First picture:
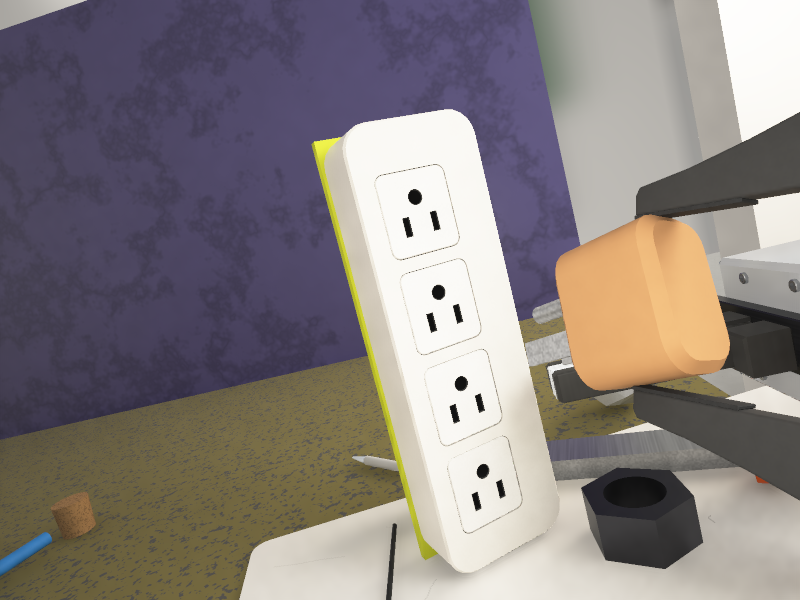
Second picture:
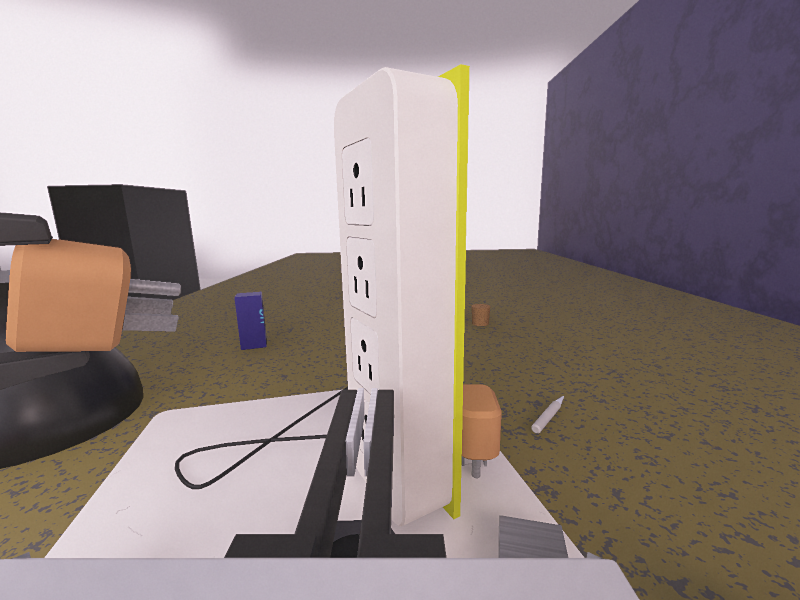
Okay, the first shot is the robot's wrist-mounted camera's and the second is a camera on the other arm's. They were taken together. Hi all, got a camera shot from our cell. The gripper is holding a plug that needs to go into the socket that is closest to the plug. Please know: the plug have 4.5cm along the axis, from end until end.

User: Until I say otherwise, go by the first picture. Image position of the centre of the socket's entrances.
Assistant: (442, 306)
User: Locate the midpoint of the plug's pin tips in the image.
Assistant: (541, 336)
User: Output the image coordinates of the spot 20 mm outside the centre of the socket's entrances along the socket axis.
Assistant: (467, 307)
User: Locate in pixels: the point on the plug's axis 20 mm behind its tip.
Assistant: (598, 318)
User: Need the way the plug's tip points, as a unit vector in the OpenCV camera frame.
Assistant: [-0.49, 0.28, 0.83]
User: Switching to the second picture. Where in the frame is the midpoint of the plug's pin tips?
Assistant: (176, 303)
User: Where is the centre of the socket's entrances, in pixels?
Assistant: (360, 275)
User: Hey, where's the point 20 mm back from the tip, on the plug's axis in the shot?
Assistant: (112, 299)
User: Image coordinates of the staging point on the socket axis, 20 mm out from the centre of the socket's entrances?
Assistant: (317, 280)
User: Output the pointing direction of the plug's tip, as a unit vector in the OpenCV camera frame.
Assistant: [0.74, 0.08, 0.67]
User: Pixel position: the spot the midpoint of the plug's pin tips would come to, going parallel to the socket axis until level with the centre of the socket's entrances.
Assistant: (353, 283)
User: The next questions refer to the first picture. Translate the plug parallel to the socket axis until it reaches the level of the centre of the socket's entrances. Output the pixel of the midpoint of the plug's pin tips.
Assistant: (424, 324)
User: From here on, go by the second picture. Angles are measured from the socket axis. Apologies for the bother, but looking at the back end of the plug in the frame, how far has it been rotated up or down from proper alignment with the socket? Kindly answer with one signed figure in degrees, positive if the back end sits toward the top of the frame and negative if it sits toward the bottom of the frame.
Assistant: +12°
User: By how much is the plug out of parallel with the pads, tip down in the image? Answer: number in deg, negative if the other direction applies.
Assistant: +17
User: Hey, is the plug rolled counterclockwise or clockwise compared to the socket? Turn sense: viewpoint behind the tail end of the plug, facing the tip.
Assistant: clockwise
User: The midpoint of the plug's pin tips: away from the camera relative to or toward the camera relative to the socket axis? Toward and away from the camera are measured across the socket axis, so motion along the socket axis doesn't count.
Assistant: away
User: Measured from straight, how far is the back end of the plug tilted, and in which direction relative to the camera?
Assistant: 14°, toward the camera
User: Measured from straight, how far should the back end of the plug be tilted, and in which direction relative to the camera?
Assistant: 14°, away from the camera
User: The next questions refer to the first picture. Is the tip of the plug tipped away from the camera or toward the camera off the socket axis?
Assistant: toward
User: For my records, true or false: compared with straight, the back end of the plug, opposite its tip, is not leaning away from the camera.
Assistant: False
